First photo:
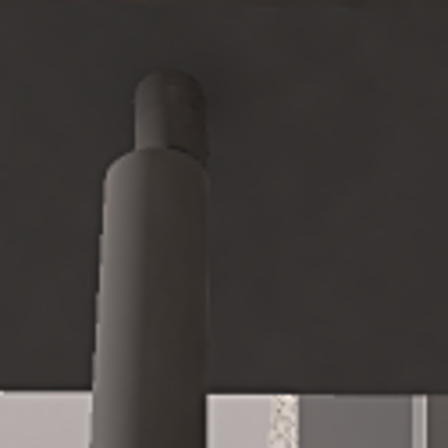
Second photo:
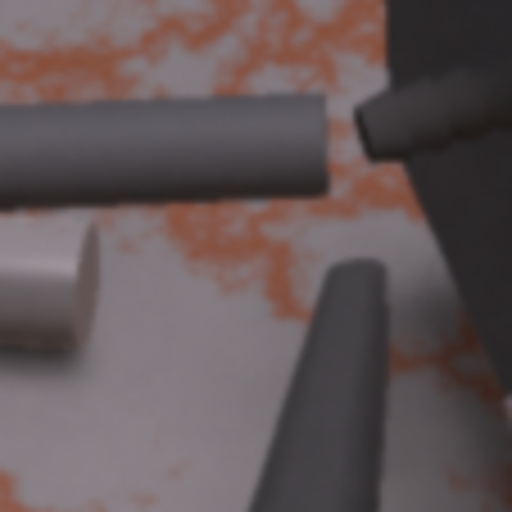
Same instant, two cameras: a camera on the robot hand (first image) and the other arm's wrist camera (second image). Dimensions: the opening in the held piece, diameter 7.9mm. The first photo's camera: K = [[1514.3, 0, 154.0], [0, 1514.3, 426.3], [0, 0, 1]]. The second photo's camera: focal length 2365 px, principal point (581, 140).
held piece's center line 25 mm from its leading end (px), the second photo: (56, 156)
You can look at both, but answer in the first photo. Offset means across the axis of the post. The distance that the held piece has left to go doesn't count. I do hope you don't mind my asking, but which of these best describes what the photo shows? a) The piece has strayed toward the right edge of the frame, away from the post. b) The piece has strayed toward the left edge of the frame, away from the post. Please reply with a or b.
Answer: b
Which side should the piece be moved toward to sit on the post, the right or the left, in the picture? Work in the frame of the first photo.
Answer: right
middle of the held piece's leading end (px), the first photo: (157, 183)
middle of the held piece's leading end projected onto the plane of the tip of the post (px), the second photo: (365, 133)
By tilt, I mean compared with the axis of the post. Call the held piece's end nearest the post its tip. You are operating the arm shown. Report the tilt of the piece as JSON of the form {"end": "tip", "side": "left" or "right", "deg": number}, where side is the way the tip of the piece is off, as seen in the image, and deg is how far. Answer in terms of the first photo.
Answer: {"end": "tip", "side": "right", "deg": 3}
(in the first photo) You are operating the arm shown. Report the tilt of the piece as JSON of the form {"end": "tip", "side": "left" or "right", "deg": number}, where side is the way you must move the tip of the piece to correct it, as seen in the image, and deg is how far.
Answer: {"end": "tip", "side": "left", "deg": 3}
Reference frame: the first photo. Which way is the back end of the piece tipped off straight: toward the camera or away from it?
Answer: The back end is tipped away from the camera.
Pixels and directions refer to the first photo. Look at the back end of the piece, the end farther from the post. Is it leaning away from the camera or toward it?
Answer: Away
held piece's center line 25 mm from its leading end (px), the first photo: (150, 393)
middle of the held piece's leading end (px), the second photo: (327, 144)
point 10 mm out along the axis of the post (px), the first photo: (175, 225)
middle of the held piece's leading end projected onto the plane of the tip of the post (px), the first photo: (156, 163)
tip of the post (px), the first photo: (172, 172)
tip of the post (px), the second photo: (362, 135)
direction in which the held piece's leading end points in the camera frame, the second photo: [0.99, -0.04, 0.13]
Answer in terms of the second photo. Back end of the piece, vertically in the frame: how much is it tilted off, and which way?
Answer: 14°, up
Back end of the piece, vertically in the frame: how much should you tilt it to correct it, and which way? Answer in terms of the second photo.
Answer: 14°, down
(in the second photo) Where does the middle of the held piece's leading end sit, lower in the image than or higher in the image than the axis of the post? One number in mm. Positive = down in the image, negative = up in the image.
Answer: -0.1
